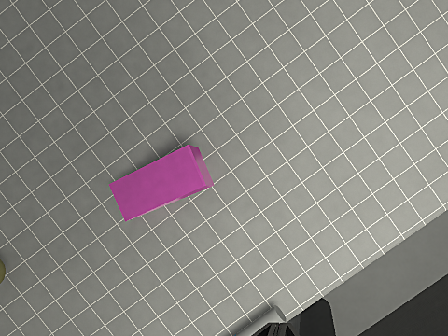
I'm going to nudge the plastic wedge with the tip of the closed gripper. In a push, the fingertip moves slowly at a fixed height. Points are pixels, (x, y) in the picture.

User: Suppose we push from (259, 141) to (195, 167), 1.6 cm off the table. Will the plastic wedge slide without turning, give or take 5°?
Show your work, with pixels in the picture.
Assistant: In the picture, it goes mostly left.
The center of mass is at (170, 179).
The push's line passes through the center of mass.
Pushing left, through the center of mass, slides it with almost no turn.
Answer: Yes.
